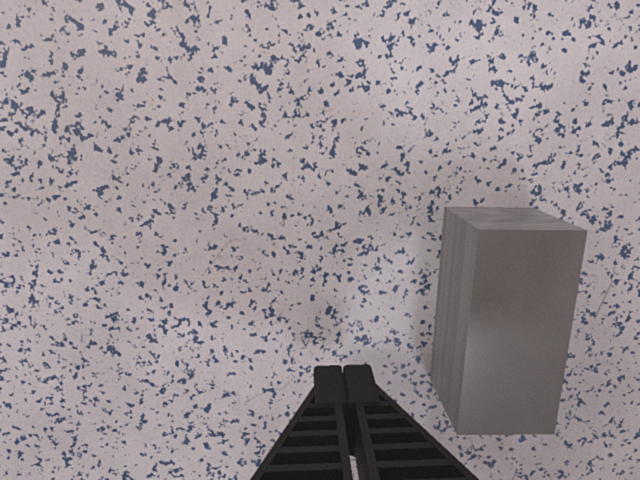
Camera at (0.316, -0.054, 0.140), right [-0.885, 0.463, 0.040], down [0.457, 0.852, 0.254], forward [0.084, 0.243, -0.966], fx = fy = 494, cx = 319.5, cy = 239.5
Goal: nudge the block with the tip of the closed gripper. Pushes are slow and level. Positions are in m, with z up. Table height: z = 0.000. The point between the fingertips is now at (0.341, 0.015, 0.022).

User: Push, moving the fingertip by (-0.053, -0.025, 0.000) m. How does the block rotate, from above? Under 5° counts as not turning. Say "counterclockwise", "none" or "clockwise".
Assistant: clockwise

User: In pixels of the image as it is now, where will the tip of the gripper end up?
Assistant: (486, 220)

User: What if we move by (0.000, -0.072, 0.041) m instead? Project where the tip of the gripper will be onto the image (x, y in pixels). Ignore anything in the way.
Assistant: (154, 172)
